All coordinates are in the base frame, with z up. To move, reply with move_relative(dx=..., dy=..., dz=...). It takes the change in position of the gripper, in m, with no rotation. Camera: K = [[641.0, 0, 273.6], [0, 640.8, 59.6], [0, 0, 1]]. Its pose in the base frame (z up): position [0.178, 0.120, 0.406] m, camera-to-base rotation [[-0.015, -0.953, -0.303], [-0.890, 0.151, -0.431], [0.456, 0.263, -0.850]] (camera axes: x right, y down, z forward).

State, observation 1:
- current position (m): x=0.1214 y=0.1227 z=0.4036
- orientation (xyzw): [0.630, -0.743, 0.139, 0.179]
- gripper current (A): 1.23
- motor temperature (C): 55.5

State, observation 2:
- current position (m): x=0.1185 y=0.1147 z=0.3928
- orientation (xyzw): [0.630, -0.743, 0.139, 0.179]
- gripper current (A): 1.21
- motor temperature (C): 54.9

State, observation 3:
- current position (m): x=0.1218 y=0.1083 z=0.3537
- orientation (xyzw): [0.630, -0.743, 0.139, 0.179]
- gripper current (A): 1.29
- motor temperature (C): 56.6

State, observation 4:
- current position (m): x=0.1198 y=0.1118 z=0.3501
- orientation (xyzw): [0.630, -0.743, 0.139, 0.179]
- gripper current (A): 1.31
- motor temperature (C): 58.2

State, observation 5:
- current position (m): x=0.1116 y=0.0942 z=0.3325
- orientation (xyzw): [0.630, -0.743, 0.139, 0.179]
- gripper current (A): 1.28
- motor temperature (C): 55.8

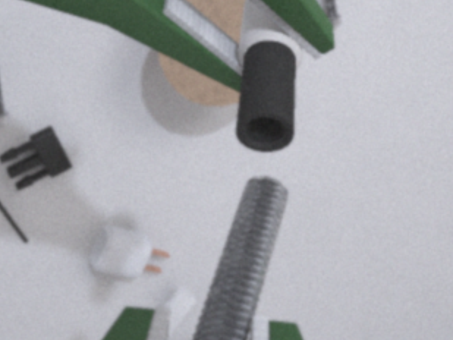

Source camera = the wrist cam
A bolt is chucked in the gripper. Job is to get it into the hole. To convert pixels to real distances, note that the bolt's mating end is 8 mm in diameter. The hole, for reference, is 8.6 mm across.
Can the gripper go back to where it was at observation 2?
move_relative(dx=0.0069, dy=0.0205, dz=0.0603)

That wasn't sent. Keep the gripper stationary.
move_relative(dx=0.0000, dy=0.0000, dz=0.0000)

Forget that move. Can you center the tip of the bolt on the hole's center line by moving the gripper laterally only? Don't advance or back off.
move_relative(dx=-0.0121, dy=-0.0007, dz=-0.0060)
